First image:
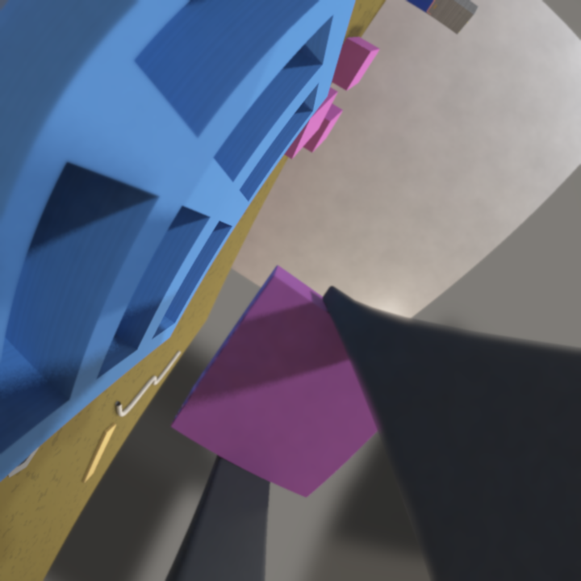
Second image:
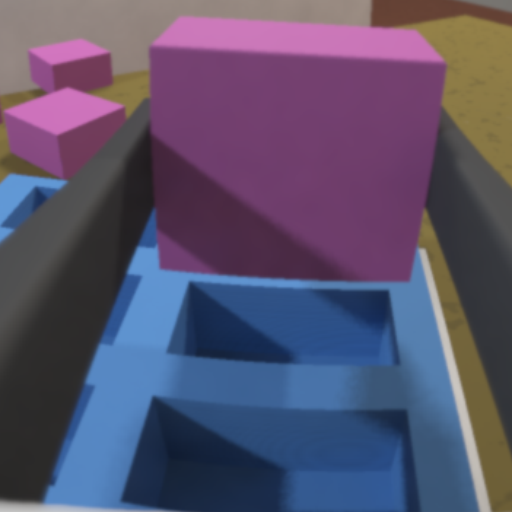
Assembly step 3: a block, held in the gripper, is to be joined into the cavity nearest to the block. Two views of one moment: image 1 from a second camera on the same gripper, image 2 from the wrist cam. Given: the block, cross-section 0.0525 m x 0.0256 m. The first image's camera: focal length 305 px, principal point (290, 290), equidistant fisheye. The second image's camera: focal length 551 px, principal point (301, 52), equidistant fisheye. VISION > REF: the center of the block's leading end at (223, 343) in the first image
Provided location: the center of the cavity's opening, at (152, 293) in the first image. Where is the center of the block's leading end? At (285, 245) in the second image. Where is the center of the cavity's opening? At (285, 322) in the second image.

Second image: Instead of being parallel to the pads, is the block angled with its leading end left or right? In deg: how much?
Left, 2°
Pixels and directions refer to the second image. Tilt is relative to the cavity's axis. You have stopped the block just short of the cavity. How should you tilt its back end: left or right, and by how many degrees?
Left, 2°
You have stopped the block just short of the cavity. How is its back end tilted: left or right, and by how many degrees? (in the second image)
Right, 2°
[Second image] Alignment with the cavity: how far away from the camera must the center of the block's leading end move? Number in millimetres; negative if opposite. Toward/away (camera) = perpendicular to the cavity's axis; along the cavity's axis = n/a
1.6
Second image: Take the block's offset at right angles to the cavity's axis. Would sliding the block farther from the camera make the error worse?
No
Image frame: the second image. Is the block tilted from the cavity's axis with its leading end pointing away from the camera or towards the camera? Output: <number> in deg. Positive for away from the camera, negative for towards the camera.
-1
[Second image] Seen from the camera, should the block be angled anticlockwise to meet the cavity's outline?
No
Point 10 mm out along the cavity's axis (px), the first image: (178, 311)
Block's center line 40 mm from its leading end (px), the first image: (333, 411)
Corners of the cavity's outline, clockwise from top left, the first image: (182, 205), (210, 216), (137, 349), (96, 380)
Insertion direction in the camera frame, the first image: [-0.84, -0.54, -0.09]
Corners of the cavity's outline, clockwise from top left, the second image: (189, 280), (389, 289), (400, 365), (165, 353)
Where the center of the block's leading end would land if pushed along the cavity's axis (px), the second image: (284, 327)
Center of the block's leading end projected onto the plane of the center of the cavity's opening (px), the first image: (149, 294)
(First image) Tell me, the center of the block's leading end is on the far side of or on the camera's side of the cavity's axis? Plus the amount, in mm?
Camera's side, 1.6 mm
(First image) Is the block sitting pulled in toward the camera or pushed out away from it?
Pulled in toward the camera, 1.6 mm.
